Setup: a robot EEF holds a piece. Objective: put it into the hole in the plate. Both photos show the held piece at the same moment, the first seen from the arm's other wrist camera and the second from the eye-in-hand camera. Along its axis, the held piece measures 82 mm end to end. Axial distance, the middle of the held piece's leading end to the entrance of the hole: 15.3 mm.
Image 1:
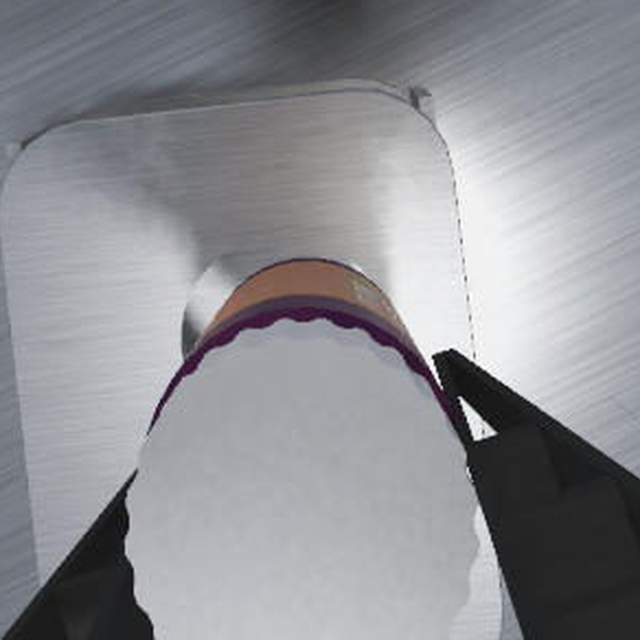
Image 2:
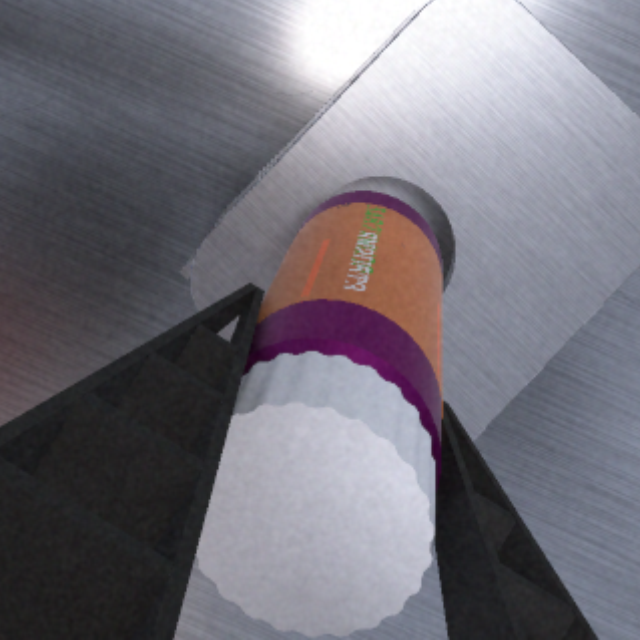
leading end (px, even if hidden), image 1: (308, 361)
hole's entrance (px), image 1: (284, 338)
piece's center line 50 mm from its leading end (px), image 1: (305, 436)
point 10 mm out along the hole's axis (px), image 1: (283, 358)
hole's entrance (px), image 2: (380, 251)
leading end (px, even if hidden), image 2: (367, 259)
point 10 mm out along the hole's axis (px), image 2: (382, 263)
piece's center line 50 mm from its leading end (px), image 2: (338, 380)
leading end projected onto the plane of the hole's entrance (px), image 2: (365, 241)
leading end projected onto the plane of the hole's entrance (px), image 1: (308, 331)
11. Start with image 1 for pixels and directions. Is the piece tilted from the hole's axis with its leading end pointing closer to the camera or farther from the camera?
farther
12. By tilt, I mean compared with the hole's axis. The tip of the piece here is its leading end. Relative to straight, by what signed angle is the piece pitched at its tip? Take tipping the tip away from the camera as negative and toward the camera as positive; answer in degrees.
-11°
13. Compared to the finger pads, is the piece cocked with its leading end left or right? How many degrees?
left, 3 deg
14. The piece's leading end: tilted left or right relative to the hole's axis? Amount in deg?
right, 1 deg
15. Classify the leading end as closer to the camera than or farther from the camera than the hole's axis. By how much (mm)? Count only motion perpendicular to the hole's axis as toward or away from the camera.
closer, 1.6 mm
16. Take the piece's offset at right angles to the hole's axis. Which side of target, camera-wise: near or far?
Near.
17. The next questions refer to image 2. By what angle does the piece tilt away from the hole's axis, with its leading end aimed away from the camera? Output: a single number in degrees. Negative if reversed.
-6
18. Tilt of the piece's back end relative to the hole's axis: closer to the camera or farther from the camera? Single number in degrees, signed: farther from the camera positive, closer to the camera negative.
6
